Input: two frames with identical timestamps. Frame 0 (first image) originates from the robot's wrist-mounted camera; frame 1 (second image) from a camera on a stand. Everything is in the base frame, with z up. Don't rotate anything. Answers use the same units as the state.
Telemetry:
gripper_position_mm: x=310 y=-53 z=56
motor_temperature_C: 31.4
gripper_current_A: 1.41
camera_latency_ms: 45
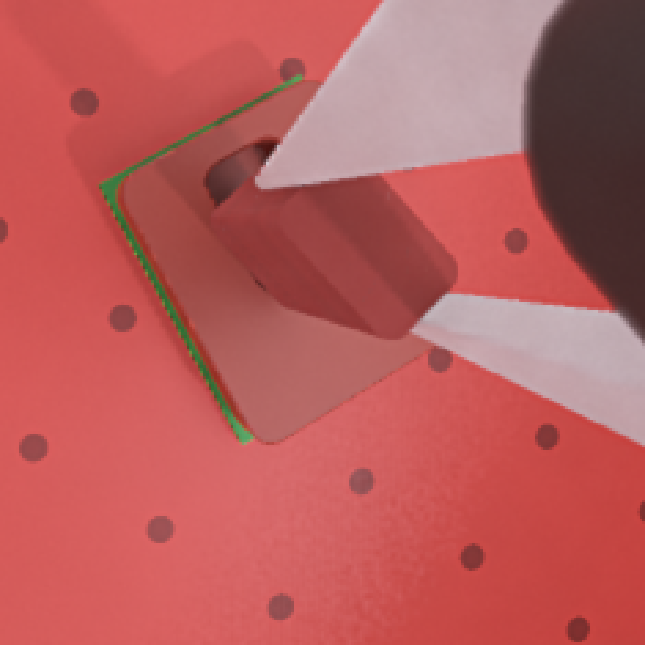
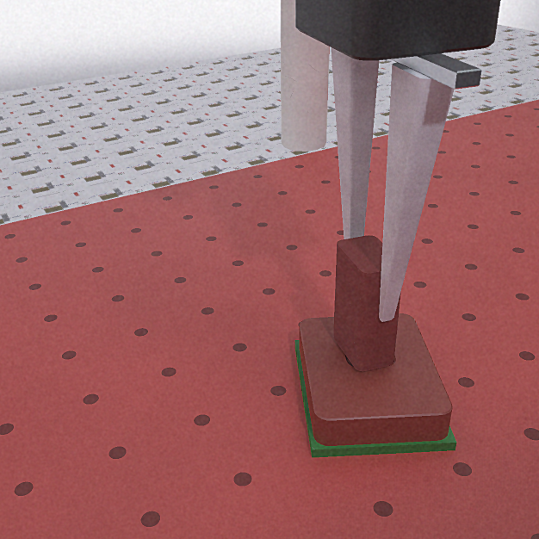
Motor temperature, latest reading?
31.4 C
